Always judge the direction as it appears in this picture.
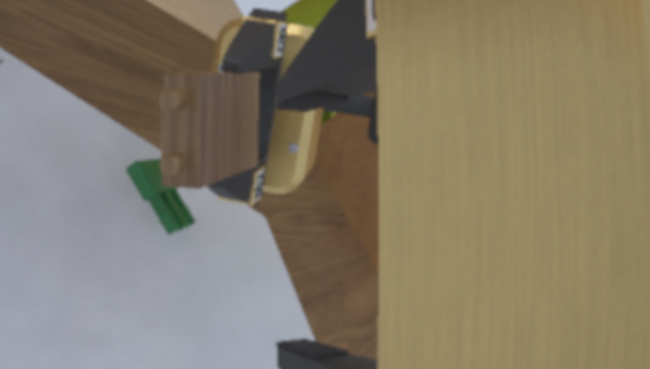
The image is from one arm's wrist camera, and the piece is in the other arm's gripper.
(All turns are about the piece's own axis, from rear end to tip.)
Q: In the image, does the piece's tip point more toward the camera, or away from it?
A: Toward
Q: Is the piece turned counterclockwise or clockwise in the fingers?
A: Counterclockwise
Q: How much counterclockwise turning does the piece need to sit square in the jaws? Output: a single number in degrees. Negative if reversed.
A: -8
